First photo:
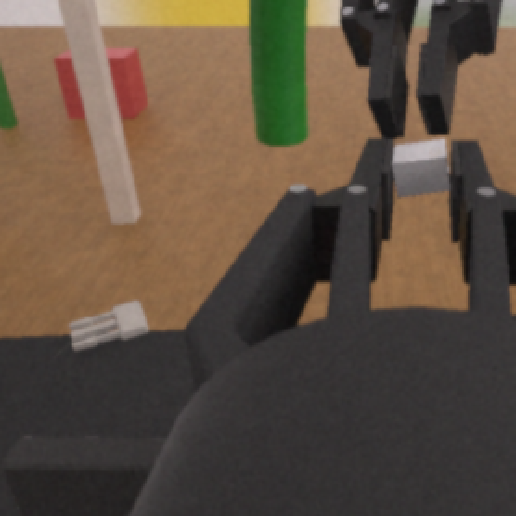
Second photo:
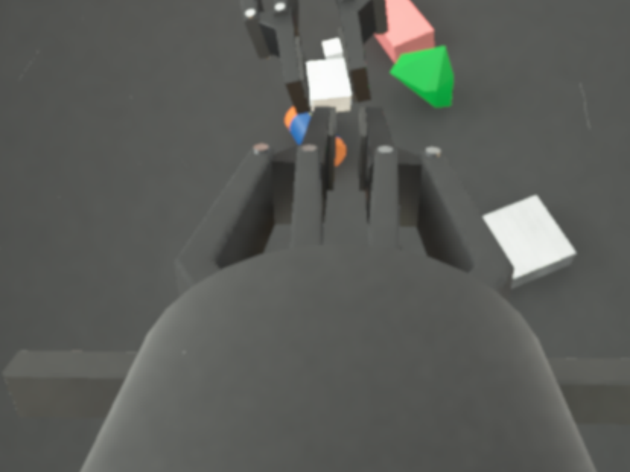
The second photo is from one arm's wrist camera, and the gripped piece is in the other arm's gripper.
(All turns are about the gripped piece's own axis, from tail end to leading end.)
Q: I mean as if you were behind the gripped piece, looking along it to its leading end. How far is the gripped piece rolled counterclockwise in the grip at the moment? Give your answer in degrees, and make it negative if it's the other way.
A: 9
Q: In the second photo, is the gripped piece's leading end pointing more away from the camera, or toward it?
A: Toward
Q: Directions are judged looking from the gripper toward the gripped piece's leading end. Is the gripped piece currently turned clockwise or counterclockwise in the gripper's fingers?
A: Counterclockwise
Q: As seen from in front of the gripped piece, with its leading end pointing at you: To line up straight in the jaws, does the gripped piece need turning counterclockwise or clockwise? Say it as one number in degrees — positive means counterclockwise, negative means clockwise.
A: 9
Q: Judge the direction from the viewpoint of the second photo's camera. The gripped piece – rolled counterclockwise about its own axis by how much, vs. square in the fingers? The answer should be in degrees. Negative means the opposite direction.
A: -9
